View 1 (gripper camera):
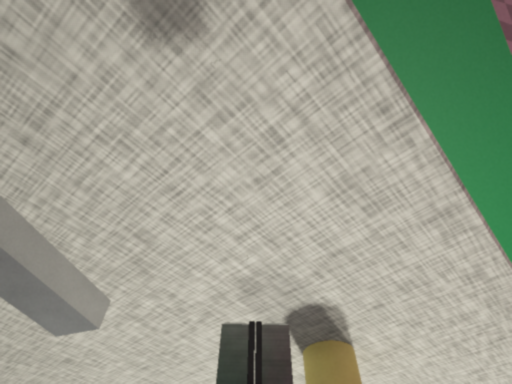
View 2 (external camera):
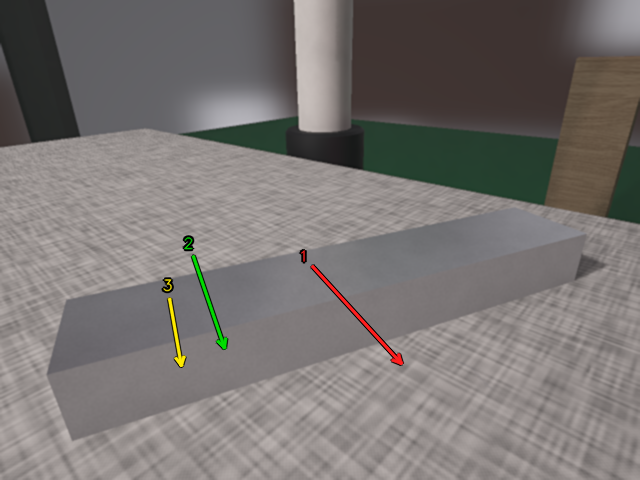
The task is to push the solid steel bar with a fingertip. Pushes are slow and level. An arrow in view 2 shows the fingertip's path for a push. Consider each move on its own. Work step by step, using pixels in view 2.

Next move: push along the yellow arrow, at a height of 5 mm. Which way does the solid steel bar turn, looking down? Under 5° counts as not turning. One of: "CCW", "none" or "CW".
Center of mass: (360, 288)
Path: (169, 299) to (181, 365)
Looking along the push, its line passes 66 mm right of the center of mass.
Pushing on the right turns it counterclockwise.
Answer: CCW

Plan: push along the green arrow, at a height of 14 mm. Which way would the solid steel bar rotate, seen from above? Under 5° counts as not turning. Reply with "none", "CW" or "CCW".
Center of mass: (360, 288)
Path: (193, 256) to (224, 347)
Looking along the push, its line passes 54 mm right of the center of mass.
Pushing on the right turns it counterclockwise.
Answer: CCW
